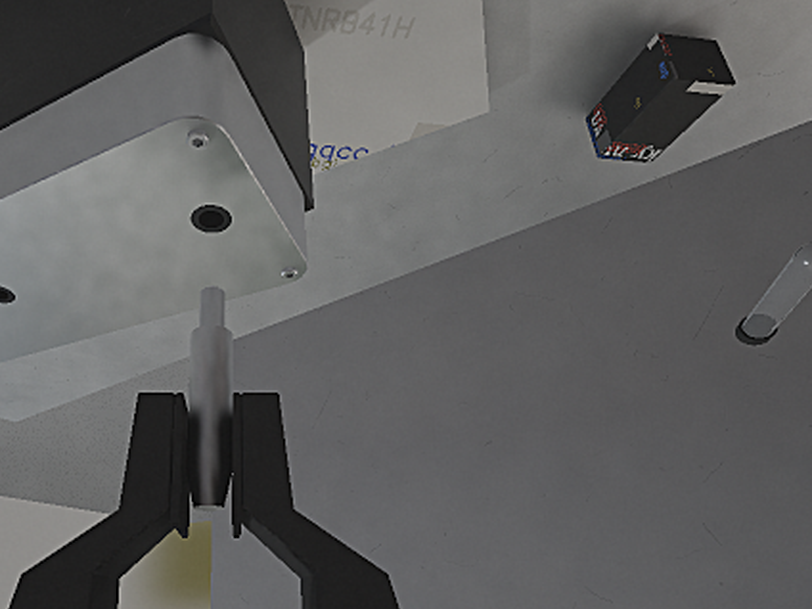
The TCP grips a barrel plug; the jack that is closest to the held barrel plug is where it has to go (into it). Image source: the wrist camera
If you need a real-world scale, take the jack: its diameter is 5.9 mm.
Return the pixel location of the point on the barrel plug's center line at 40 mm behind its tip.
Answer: (209, 470)
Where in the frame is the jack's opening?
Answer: (211, 219)
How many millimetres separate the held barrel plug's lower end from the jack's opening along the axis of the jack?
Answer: 18.3 mm
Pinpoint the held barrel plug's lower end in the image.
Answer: (212, 290)
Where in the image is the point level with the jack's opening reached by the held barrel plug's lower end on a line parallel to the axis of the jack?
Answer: (213, 222)
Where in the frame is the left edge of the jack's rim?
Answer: (198, 218)
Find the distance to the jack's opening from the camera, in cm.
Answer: 12.9 cm
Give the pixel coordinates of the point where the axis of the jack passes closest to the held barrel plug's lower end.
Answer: (209, 288)
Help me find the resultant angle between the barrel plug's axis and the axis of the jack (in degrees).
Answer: 0.0°
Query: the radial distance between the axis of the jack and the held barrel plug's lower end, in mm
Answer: 1.1 mm
